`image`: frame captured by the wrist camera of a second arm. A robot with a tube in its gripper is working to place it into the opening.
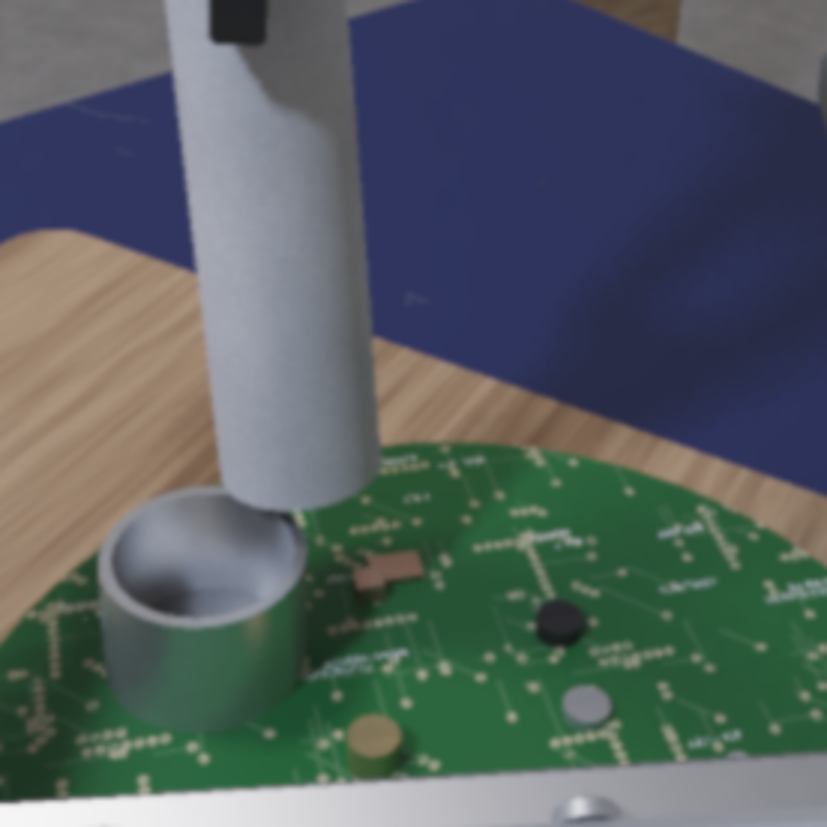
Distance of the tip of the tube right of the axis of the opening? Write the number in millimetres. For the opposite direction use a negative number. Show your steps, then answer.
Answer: Lower end at (301, 464), opening at (203, 552)
Gap along the axis ≈ 3.8 mm
Pushed straight in, it lands at (301, 489)
Its miss has a component of 98.5 px right
Scale that way ≈ 8.43 px/mm
Offset = 98.5 / 8.43 = 11.7 mm
=> 11.7
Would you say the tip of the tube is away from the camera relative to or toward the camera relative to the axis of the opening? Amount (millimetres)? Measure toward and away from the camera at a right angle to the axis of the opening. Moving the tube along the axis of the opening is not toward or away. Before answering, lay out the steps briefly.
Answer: Lower end at (301, 464), opening at (203, 552)
Gap along the axis ≈ 3.8 mm
Pushed straight in, it lands at (301, 489)
Its miss has a component of 58.5 px away from the camera
Scale that way ≈ 5.55 px/mm
Offset = 58.5 / 5.55 = 10.5 mm
=> 10.5 mm away
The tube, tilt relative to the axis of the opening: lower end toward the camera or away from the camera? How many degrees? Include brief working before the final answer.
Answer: If it were straight, the tube would be seen about 51° from end-on
It's seen about 58° from end-on
Its back end leans 58 - 51 = 7° away from the camera, so its lower end points toward the camera
=> 7 degrees toward
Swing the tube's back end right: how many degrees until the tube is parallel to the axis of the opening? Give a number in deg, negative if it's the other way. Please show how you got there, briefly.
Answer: Lower end at (301, 464)
50 mm back along its center line: (264, 78)
If it were straight, that would be at (304, 97)
The difference has a component of 38.9 px left
At about 9.15 px/mm, that's 38.9 / 9.15 = 4.3 mm
Its back end leans asin(4.3 / 50) = 5° that way, so its lower end points right
=> 5
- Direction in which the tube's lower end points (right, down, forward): [0.04, 0.94, 0.35]
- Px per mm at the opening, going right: 8.7
